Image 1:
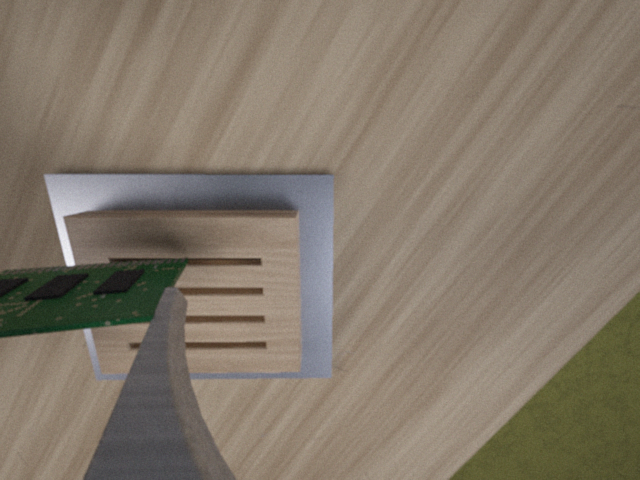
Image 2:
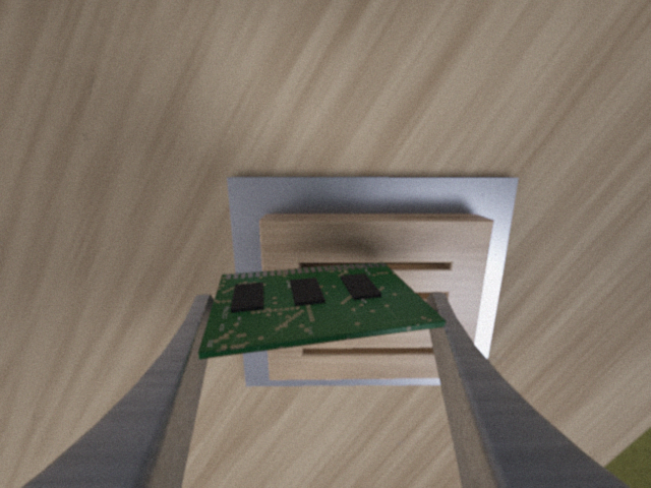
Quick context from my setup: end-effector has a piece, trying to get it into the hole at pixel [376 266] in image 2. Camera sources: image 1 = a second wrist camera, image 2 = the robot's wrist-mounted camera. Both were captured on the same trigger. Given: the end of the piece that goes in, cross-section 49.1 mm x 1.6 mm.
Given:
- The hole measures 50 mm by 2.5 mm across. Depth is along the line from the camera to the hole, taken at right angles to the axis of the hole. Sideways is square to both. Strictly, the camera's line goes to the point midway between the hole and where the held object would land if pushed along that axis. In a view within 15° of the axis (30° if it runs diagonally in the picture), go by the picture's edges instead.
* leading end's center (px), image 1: (103, 265)
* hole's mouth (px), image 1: (186, 261)
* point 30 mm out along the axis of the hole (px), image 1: (130, 305)
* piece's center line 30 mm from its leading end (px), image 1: (34, 319)
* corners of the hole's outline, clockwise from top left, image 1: (110, 258), (260, 258), (261, 265), (111, 265)
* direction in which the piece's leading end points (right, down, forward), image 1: [-0.22, -0.31, 0.93]
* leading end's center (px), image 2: (307, 269)
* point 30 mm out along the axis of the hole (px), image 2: (396, 310)
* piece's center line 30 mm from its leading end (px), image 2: (327, 324)
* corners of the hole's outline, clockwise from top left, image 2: (300, 262), (451, 262), (450, 269), (300, 270)
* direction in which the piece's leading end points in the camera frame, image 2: [-0.22, -0.31, 0.93]
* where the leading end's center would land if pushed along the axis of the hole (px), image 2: (308, 262)
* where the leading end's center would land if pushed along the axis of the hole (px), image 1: (118, 257)
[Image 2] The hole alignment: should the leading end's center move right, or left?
right
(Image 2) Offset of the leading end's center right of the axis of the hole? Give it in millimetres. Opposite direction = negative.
-21.7
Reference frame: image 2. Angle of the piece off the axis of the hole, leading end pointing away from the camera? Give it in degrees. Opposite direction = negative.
-4
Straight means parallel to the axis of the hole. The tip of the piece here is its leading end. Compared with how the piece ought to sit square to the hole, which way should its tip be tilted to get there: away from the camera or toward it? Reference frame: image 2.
Away from the camera
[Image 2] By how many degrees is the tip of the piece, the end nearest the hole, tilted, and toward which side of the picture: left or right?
11° to the left
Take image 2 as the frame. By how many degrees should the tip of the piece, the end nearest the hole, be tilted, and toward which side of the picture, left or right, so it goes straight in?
11° to the right
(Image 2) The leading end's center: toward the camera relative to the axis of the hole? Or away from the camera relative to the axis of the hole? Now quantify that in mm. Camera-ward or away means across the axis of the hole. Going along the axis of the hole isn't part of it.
toward, 5.0 mm
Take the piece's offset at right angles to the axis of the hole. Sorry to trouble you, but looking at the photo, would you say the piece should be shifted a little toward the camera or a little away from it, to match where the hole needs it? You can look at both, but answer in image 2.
away
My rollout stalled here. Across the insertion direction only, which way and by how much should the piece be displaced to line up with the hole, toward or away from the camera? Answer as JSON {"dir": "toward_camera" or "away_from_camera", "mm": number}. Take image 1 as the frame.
{"dir": "toward_camera", "mm": 18.4}
